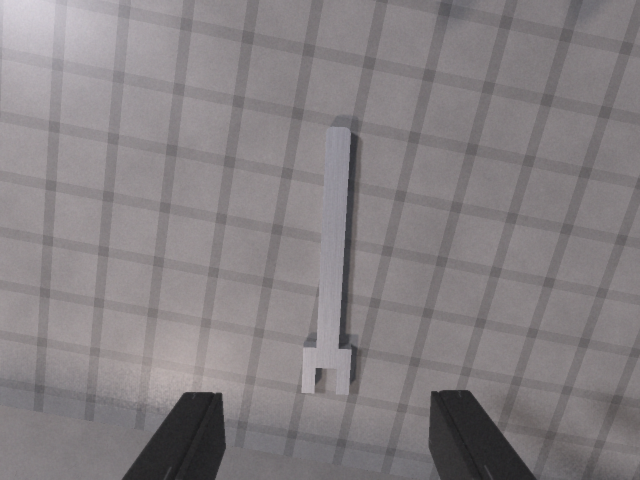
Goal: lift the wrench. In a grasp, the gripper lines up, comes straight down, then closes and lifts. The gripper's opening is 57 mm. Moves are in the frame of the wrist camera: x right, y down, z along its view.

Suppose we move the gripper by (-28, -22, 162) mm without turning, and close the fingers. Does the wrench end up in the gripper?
No.
